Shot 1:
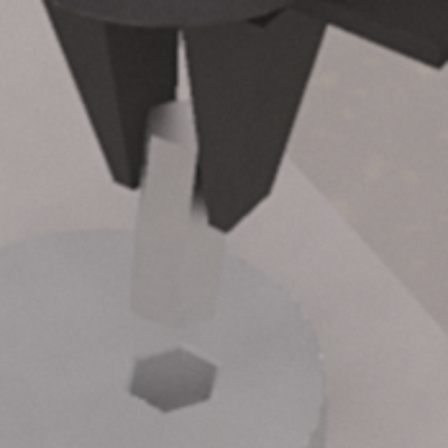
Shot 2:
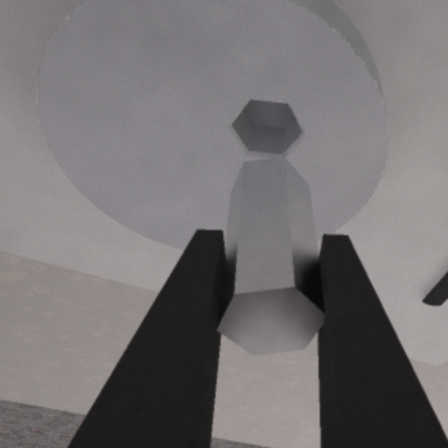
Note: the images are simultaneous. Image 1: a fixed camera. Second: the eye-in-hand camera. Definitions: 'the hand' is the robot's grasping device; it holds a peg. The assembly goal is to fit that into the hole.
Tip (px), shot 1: [171, 301]
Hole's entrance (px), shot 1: [173, 376]
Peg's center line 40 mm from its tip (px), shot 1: [190, 149]
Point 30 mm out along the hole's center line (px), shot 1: [164, 279]
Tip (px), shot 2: [269, 189]
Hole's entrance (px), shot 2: [267, 130]
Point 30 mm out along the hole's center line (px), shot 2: [261, 202]
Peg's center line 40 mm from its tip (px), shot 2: [271, 299]
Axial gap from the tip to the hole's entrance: 24.6 mm
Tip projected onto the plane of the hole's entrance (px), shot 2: [273, 132]
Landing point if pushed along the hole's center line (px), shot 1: [178, 380]

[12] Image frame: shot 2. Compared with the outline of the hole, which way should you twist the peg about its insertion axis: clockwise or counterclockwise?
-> Twist it clockwise.

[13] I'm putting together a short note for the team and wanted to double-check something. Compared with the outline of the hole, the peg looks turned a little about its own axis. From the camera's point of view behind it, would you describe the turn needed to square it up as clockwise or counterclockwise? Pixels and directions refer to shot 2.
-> Clockwise

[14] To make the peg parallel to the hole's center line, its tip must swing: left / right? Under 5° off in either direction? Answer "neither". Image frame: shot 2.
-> neither

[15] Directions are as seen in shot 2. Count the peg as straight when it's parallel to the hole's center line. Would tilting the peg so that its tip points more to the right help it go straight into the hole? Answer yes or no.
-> yes

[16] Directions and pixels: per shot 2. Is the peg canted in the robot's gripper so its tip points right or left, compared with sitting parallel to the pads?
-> Left

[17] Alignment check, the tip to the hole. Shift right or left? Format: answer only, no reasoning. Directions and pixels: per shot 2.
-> Left

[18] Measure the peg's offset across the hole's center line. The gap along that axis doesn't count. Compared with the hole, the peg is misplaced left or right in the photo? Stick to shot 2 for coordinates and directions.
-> Right

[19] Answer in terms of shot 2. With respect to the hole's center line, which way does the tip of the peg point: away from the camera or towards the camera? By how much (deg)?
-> Away, 12°

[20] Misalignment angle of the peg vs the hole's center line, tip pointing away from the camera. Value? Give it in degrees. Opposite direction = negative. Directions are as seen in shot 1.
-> -7

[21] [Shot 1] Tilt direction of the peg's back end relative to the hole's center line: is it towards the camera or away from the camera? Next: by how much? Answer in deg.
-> Away, 7°
